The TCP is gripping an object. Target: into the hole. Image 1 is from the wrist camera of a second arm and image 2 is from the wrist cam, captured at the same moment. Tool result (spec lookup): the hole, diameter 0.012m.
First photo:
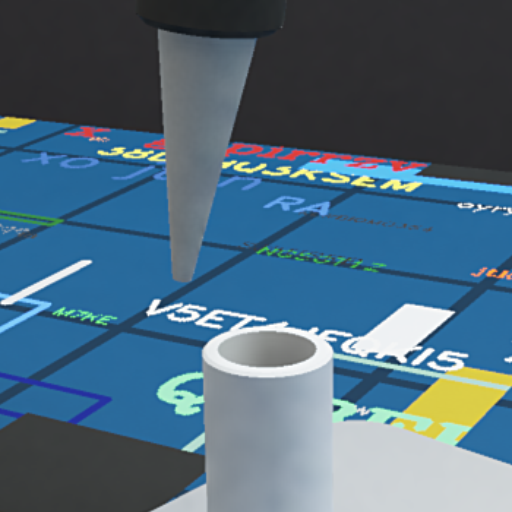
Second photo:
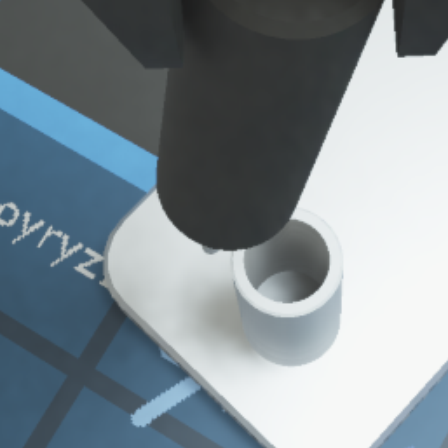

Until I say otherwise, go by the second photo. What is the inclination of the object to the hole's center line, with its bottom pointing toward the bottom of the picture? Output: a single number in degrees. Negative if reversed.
-1
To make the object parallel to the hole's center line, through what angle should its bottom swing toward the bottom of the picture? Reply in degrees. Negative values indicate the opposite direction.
1
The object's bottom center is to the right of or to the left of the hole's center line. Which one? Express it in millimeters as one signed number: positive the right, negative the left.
-10.0
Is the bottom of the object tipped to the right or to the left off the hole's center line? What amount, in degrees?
7 deg left
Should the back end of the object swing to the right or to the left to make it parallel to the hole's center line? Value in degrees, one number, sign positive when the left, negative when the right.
7
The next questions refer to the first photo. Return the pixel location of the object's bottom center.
(182,278)
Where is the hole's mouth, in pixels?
(267,348)
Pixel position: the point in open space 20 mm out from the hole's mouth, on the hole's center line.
(264,189)
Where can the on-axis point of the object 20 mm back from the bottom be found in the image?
(198,116)
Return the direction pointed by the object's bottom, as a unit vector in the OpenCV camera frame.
[-0.08, 0.95, 0.30]
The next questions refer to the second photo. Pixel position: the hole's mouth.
(286,260)
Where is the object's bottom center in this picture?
(210,246)
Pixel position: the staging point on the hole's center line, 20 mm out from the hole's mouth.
(283,221)
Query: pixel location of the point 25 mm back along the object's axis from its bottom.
(224,194)
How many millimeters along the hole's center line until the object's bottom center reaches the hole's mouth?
9.4 mm
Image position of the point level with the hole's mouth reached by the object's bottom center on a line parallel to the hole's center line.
(214,263)
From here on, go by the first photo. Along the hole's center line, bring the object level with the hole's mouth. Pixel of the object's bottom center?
(184,351)
